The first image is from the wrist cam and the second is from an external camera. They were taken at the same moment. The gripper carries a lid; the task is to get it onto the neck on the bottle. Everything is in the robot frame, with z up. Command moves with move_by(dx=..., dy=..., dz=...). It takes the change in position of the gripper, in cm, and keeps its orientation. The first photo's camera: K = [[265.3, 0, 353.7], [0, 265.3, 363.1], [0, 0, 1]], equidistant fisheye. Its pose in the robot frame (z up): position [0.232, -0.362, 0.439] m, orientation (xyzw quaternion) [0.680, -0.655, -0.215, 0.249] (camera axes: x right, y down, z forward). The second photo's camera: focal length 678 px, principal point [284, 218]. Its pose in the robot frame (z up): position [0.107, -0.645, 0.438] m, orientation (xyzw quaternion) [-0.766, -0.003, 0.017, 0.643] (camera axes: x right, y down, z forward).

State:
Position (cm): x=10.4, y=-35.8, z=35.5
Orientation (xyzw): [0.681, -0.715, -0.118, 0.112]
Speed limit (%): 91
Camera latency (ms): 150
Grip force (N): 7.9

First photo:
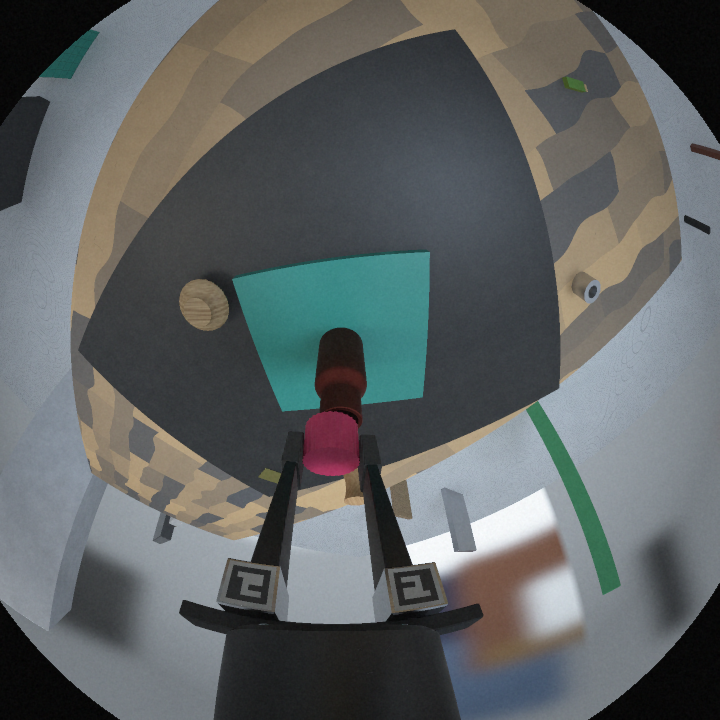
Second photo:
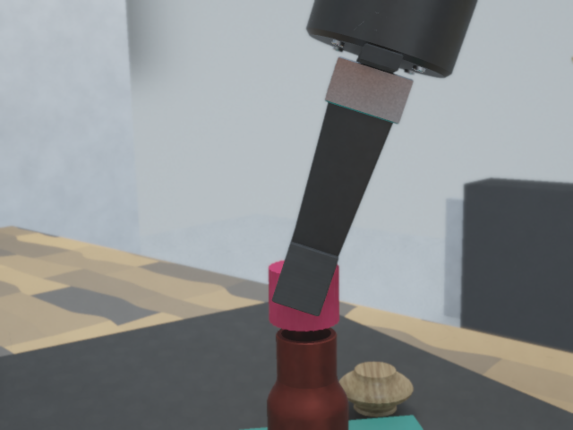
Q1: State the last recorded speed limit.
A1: 91%
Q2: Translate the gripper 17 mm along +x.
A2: move_by(dx=1.7, dy=0.0, dz=0.0)
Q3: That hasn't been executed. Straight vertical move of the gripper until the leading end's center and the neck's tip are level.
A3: move_by(dx=0.0, dy=0.0, dz=-0.4)
